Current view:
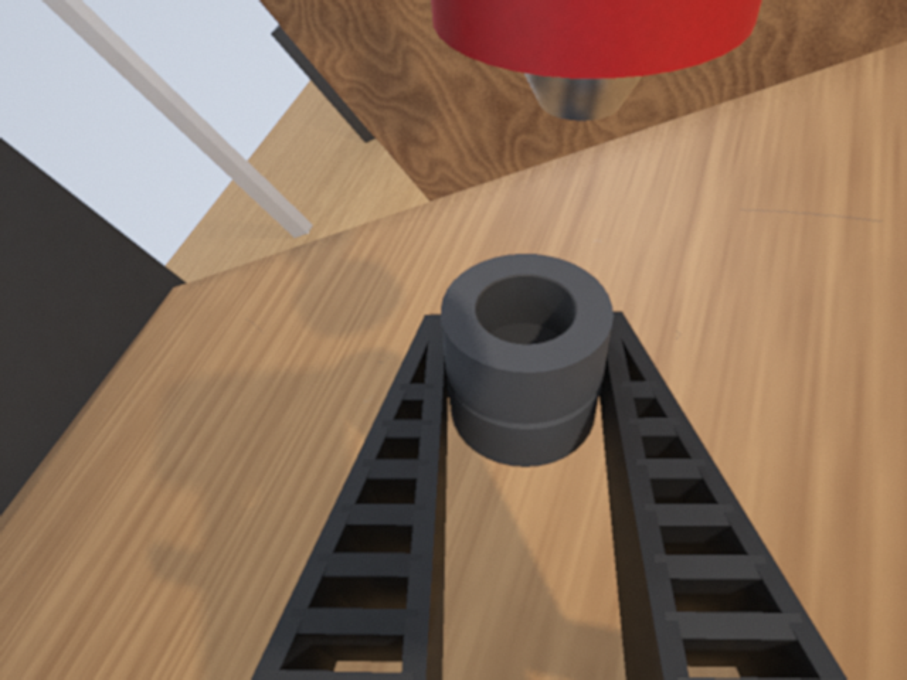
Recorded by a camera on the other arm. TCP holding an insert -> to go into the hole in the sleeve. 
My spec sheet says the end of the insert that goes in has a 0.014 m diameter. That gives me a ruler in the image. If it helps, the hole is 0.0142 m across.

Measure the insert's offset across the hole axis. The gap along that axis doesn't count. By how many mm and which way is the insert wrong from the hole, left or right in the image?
5.3 mm right

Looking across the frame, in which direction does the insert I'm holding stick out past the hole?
To the right.

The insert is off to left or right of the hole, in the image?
Right

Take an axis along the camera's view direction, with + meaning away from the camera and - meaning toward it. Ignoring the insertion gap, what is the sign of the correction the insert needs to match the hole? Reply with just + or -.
-
